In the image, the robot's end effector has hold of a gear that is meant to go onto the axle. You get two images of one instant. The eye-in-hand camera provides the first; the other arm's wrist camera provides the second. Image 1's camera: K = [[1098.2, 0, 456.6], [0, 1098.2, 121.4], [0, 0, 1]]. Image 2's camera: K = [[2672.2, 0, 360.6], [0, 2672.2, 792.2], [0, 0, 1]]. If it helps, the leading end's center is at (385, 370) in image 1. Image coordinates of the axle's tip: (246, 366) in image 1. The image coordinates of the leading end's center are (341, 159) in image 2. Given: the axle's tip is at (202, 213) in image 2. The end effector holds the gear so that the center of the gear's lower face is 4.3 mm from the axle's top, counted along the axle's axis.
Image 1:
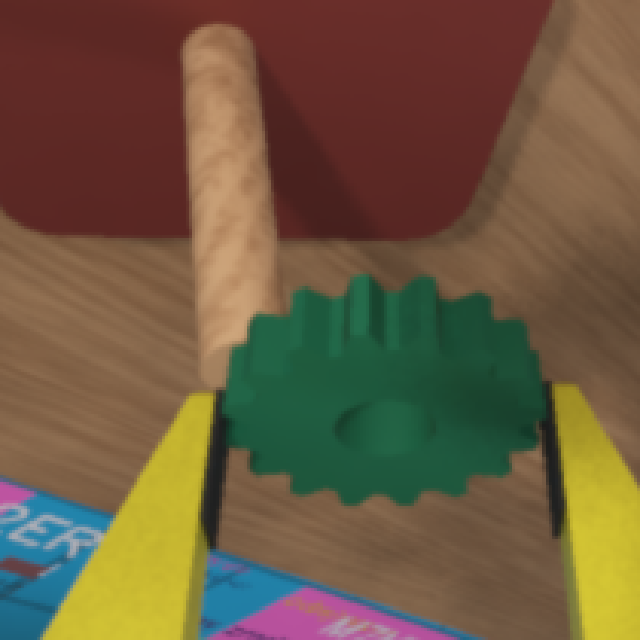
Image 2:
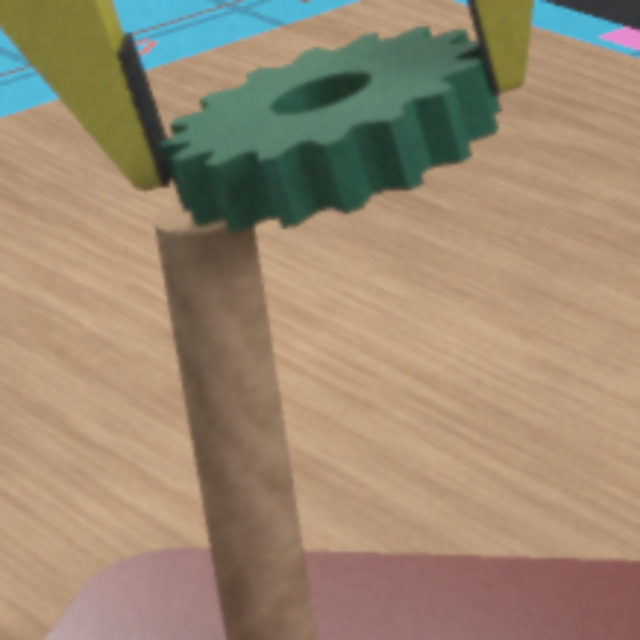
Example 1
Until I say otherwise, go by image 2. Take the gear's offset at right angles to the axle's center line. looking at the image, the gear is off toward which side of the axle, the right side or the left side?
the right side
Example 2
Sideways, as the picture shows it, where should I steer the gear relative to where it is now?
Further left
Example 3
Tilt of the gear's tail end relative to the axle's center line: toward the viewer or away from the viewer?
Away
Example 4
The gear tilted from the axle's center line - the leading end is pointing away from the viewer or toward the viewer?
Toward
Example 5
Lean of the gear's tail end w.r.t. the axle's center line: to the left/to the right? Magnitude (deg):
Left, 9 deg
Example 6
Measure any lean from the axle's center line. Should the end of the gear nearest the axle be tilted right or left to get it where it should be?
left
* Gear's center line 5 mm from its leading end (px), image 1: (385, 406)
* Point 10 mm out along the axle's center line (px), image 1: (253, 440)
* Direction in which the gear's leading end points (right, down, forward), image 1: [-0.04, -0.69, 0.72]
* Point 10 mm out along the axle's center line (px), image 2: (188, 128)
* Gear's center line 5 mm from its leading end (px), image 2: (328, 117)
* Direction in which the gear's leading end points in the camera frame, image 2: [0.28, 0.82, 0.50]
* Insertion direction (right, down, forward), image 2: [0.12, 0.83, 0.54]
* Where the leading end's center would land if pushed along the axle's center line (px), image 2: (346, 196)
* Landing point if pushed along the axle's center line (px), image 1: (379, 341)
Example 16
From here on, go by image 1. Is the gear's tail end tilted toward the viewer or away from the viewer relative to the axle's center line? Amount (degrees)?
Toward, 1 deg
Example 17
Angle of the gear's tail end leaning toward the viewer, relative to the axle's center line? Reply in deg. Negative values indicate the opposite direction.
1
